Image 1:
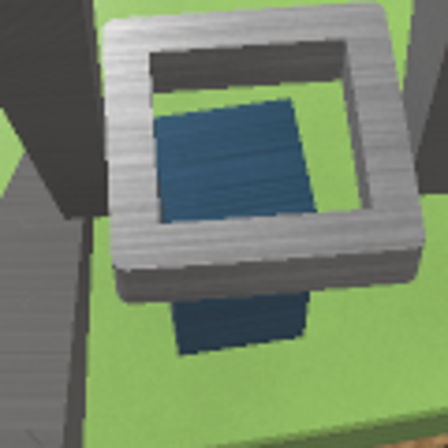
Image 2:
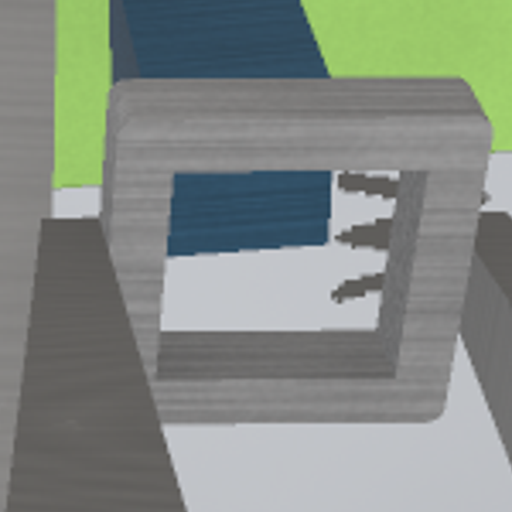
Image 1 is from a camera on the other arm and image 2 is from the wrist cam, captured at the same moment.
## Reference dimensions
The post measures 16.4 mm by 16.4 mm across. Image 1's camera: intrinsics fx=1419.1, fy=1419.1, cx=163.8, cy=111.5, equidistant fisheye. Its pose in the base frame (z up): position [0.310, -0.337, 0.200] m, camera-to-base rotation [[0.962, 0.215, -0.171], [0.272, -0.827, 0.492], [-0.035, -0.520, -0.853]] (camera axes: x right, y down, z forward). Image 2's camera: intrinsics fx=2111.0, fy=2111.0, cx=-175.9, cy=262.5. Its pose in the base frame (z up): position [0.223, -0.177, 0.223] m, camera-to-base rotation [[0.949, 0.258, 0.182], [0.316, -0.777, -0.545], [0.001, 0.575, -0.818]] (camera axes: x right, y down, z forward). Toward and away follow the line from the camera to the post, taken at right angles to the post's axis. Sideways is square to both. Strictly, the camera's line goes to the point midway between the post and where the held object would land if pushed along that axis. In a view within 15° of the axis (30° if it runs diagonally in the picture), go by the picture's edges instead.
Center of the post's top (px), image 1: [232, 170]
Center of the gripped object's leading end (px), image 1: [255, 167]
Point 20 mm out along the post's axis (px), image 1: [233, 71]
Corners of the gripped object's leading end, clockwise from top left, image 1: [107, 61], [378, 43], [419, 283], [117, 306]
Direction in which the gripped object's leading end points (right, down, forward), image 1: [0.04, 0.56, 0.82]
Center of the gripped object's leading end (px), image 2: [271, 231]
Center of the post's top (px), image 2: [240, 177]
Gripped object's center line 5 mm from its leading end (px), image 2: [281, 261]
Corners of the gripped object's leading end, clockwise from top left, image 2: [108, 77], [472, 74], [422, 373], [88, 375]
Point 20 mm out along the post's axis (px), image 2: [279, 308]
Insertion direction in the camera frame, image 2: [0.00, -0.57, 0.82]
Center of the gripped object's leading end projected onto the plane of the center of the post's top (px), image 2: [262, 201]
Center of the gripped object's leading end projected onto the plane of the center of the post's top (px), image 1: [254, 189]
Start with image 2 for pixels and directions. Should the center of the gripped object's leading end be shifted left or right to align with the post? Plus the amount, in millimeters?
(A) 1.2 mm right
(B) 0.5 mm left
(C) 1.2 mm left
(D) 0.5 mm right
C
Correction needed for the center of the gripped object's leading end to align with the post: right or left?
Left
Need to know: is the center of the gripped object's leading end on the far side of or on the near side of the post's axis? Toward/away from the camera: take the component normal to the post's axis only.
Far side
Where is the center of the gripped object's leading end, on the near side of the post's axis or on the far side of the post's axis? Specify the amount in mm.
3.2 mm to the far side
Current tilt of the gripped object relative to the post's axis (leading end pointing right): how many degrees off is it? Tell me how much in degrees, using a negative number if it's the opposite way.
-1
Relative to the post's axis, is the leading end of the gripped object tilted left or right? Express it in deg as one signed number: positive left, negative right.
+1
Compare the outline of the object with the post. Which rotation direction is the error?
Clockwise
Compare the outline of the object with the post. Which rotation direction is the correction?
Counterclockwise
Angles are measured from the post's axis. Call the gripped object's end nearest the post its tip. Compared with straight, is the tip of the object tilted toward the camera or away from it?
The tip is tilted 3° away from the camera.
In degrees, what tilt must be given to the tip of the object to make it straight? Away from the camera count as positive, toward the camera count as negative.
-3°
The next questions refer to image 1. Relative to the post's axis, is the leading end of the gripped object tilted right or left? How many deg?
1° right
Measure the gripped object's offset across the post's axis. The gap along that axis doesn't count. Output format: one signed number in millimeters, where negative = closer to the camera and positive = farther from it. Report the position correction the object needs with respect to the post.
2.3
